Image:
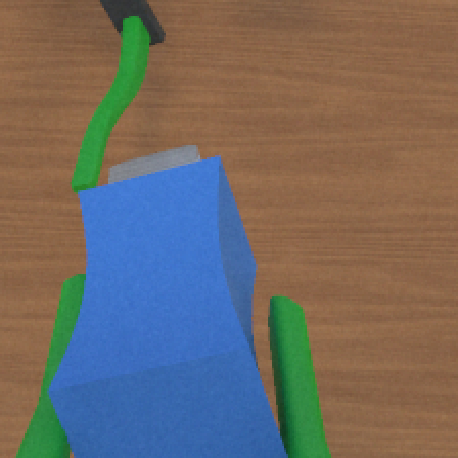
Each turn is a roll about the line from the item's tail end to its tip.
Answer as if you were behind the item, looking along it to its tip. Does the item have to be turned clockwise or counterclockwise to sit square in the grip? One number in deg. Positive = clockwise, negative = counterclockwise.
20
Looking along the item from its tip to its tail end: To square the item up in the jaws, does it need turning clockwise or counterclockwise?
counterclockwise
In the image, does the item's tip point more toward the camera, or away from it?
away
